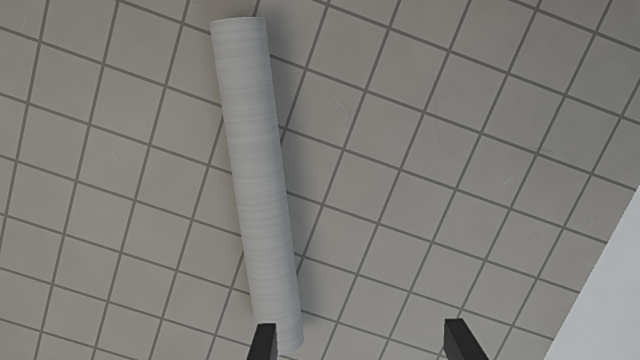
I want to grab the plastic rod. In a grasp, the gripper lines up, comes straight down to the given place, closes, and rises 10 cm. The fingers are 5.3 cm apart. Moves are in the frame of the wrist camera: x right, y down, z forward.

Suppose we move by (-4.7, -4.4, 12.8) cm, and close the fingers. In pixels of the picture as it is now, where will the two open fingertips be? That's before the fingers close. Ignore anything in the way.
(220, 190) and (307, 188)

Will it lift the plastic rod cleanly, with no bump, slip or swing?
Yes.
